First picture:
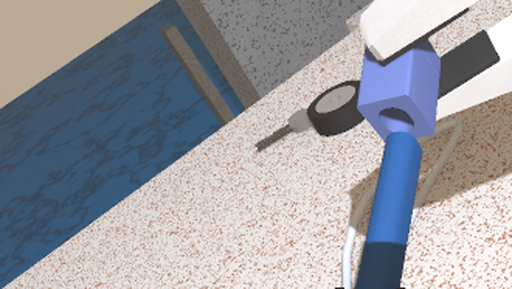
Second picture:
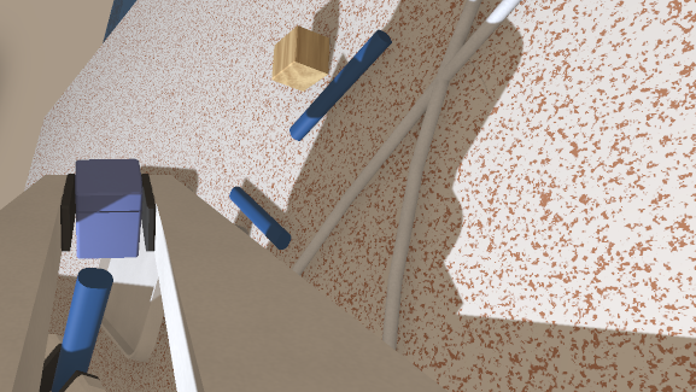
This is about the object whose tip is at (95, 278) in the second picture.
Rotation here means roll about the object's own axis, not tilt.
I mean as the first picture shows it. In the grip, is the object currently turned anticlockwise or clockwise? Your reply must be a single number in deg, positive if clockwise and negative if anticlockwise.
-26
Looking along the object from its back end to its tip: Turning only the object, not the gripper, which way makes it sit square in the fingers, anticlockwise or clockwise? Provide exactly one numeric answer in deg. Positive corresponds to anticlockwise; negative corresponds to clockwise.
-26
